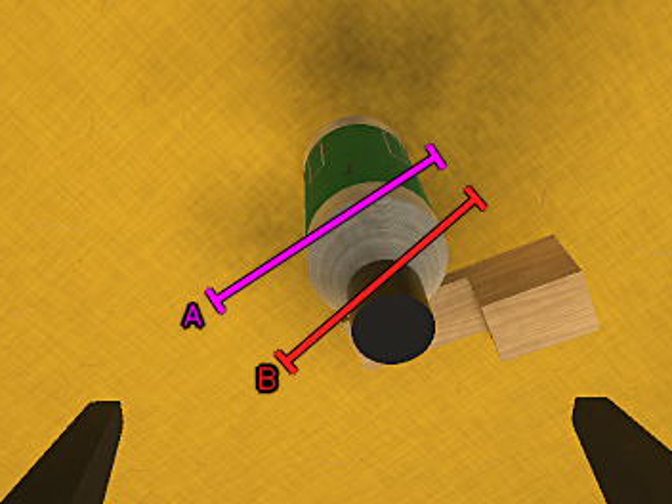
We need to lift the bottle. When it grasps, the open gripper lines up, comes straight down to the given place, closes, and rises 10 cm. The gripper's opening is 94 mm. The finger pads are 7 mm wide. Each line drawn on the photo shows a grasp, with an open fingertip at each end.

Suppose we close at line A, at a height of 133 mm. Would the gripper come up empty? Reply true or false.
true
